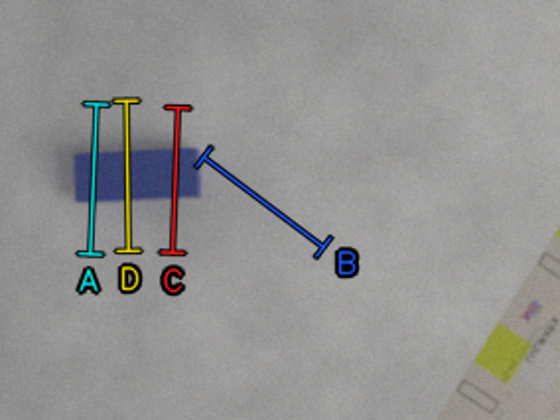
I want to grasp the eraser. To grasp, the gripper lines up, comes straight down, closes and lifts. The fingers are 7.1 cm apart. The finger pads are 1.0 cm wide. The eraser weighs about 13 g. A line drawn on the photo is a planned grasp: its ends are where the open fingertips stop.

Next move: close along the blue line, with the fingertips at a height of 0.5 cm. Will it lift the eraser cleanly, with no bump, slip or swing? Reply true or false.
false
